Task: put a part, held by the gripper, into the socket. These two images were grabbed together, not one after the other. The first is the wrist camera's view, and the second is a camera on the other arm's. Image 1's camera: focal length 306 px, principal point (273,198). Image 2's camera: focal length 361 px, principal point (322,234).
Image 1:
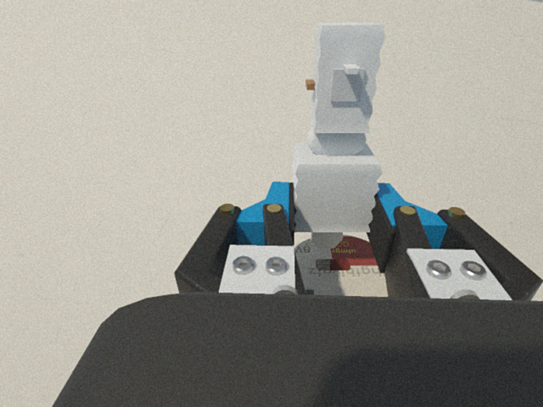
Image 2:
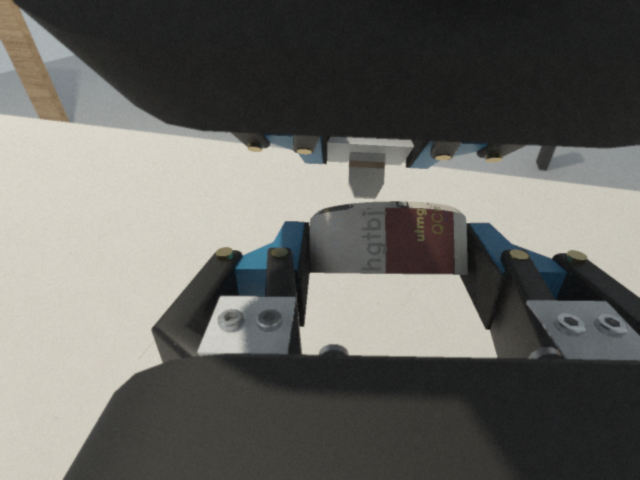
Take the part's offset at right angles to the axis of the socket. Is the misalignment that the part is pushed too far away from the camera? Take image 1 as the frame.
Yes
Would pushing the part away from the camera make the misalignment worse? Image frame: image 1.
Yes
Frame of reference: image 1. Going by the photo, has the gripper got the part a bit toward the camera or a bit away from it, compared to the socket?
A bit away from the camera, 3.5 mm.
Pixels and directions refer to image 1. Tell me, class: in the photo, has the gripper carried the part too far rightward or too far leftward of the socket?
It has carried it too far leftward.
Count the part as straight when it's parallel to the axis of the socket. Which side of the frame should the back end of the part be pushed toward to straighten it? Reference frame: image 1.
Left
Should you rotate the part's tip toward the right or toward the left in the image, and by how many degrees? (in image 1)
Toward the right, 2°
